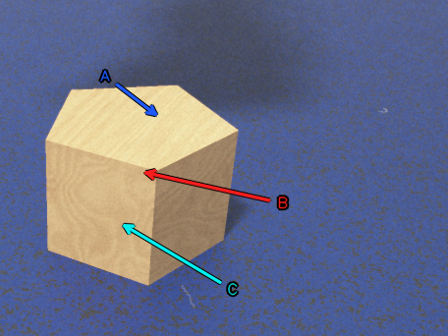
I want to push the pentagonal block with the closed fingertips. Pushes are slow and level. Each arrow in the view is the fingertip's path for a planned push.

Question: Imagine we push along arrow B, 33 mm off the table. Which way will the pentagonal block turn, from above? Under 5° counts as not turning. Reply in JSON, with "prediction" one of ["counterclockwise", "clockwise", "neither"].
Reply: {"prediction": "clockwise"}
